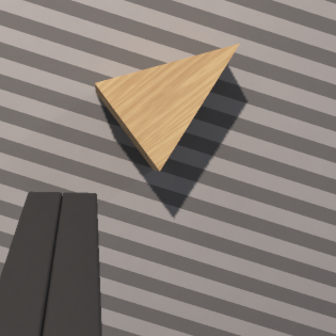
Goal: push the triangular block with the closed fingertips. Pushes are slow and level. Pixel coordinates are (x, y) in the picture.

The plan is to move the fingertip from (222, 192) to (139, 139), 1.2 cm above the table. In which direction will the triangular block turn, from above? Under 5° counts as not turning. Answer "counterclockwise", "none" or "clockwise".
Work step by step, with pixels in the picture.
In the picture, it goes mostly left.
The center of mass is at (160, 103).
The push's line passes below the center of mass.
Pushing left, below the center of mass, turns it clockwise.
Answer: clockwise
